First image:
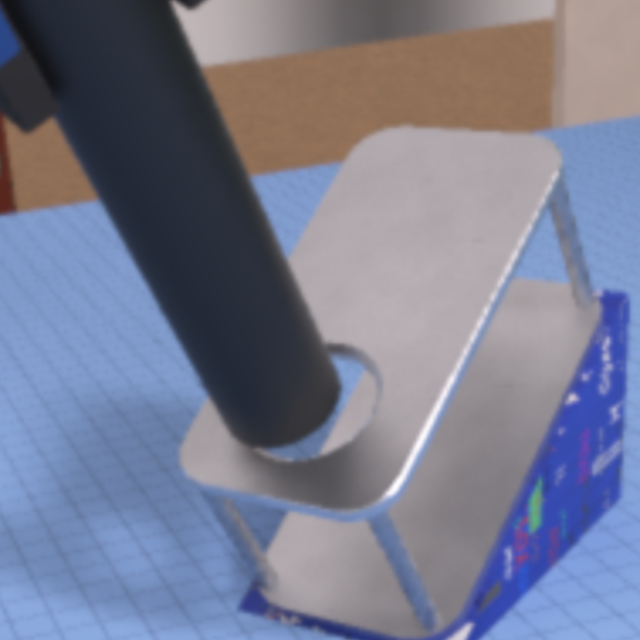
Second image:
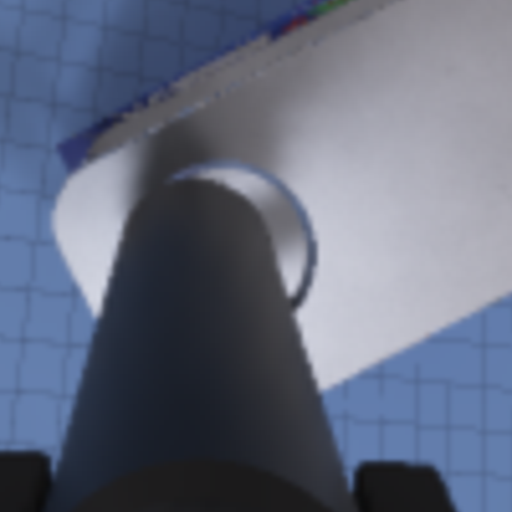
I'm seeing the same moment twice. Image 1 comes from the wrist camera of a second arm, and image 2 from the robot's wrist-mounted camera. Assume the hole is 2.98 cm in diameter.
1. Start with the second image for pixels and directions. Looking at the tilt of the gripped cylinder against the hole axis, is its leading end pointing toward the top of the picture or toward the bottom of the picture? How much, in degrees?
0°
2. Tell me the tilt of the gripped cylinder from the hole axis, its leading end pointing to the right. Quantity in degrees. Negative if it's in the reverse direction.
-1
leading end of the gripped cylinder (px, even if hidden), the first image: [284, 405]
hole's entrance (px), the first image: [309, 400]
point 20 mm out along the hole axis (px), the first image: [279, 341]
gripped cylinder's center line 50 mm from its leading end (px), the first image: [203, 244]
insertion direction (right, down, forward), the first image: [0.36, 0.54, 0.76]
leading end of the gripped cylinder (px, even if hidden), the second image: [194, 252]
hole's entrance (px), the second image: [224, 253]
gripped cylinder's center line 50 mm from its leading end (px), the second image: [196, 340]
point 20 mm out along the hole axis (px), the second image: [226, 282]
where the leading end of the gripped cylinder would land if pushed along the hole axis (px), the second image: [195, 248]
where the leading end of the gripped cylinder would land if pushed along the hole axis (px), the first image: [288, 413]
